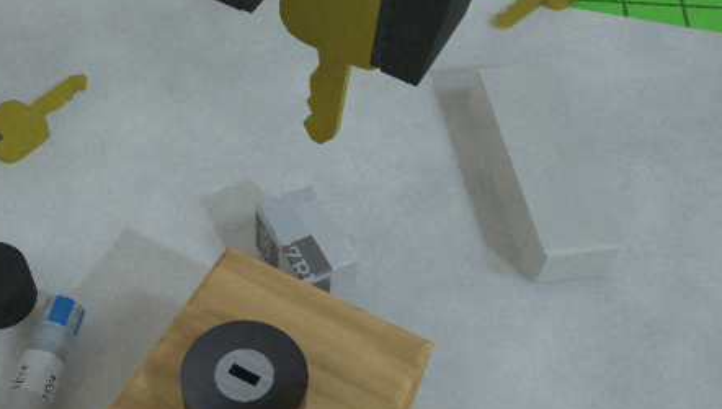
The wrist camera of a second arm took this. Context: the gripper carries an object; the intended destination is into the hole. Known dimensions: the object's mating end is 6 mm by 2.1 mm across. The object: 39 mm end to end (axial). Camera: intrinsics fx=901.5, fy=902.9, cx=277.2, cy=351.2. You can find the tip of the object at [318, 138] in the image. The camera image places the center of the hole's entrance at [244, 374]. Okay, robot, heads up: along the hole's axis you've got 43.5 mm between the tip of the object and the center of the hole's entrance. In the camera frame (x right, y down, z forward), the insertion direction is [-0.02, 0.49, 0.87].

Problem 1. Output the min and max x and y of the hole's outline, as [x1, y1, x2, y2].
[227, 363, 261, 386]
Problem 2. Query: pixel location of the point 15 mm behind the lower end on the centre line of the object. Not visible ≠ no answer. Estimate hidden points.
[329, 75]
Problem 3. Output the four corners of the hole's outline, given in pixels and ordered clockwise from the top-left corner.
[233, 363], [261, 377], [255, 386], [227, 372]
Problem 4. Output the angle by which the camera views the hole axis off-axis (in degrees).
28
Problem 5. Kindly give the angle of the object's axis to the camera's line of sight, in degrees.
41
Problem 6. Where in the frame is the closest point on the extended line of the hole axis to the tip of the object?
[242, 247]
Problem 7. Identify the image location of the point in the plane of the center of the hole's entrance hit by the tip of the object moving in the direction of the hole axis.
[306, 279]
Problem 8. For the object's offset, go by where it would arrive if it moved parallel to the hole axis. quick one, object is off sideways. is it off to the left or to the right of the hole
to the right
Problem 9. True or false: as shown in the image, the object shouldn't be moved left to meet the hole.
False
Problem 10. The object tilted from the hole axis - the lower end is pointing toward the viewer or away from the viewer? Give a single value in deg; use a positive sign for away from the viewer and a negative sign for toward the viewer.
2
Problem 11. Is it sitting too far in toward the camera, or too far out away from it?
Too far out away from it
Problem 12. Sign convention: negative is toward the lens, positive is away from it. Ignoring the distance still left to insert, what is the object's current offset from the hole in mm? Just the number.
24.0
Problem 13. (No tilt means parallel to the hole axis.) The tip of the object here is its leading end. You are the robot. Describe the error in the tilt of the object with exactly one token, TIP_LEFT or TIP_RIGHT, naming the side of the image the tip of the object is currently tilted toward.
TIP_LEFT
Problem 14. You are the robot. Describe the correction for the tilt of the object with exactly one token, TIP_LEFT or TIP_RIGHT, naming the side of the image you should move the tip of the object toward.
TIP_RIGHT
